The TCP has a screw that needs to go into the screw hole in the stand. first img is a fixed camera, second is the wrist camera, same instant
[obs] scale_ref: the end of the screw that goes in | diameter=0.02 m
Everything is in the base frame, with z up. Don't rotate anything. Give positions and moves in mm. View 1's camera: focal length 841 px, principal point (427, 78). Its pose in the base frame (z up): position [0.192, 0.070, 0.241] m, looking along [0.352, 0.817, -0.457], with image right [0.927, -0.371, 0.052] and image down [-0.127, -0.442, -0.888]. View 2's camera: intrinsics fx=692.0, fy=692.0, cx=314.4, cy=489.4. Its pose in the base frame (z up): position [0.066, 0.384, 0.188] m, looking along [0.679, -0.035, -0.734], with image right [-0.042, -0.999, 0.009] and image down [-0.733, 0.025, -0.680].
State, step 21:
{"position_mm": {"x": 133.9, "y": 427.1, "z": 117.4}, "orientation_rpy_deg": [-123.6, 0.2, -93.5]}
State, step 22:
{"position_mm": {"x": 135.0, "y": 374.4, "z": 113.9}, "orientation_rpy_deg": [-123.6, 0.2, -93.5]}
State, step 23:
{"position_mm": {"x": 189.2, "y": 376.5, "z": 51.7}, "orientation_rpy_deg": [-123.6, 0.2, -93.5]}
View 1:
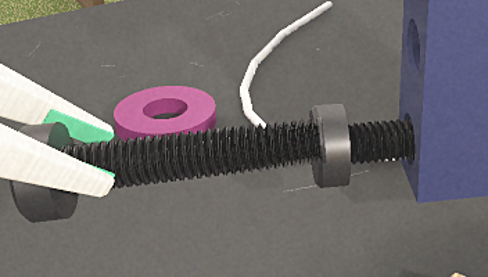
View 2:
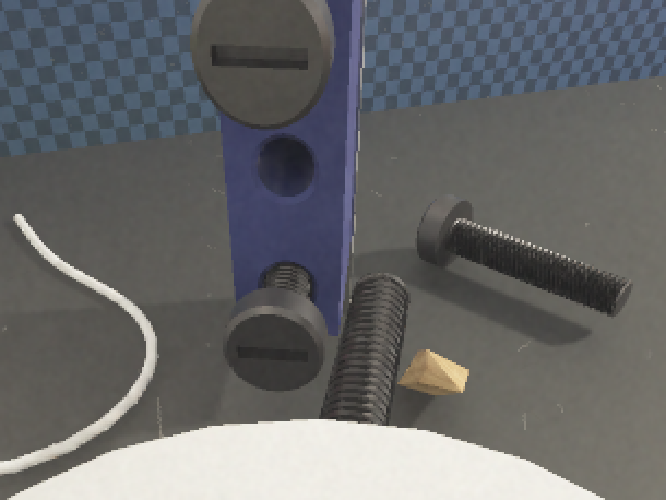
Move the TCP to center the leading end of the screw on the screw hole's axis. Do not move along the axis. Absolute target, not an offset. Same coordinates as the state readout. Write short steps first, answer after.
Now at {"x": 189.2, "y": 376.5, "z": 51.7}
Move by {"x": 5.2, "y": 37.4, "z": 21.1}
x: 189.2 + 5.2 = 194.4
y: 376.5 + 37.4 = 413.9
z: 51.7 + 21.1 = 72.8
=> {"x": 194.4, "y": 413.9, "z": 72.8}
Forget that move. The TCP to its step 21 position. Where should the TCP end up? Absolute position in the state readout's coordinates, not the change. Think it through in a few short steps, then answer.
Now at {"x": 189.2, "y": 376.5, "z": 51.7}
Move by {"x": -55.3, "y": 50.6, "z": 65.7}
x: 189.2 - 55.3 = 133.9
y: 376.5 + 50.6 = 427.1
z: 51.7 + 65.7 = 117.4
=> {"x": 133.9, "y": 427.1, "z": 117.4}
